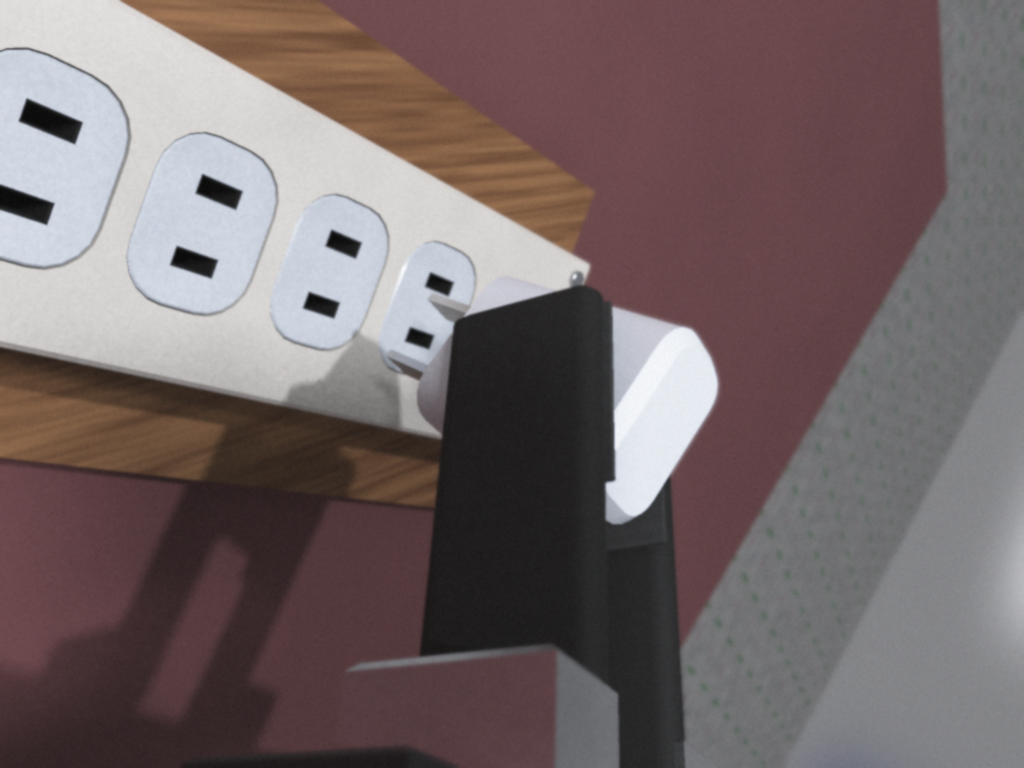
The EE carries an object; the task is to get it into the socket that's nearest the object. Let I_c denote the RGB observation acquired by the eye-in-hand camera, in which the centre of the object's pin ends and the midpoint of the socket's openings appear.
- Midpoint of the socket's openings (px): (332, 274)
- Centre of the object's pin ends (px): (417, 333)
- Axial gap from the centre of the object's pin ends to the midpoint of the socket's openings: 25.5 mm
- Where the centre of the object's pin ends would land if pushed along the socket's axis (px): (331, 299)
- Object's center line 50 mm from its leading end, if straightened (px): (646, 424)
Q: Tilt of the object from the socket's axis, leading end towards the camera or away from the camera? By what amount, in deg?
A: Away, 6°
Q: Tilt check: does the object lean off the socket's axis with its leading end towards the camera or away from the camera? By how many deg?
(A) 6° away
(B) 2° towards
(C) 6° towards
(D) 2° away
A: A
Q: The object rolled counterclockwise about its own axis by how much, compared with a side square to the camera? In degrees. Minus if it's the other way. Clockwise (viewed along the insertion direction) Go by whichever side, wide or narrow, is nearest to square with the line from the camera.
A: -19
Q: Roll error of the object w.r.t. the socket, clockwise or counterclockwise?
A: Clockwise
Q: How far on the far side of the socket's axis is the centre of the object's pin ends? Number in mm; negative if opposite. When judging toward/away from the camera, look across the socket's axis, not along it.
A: 1.8
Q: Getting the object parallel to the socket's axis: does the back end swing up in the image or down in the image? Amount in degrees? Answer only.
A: 0°
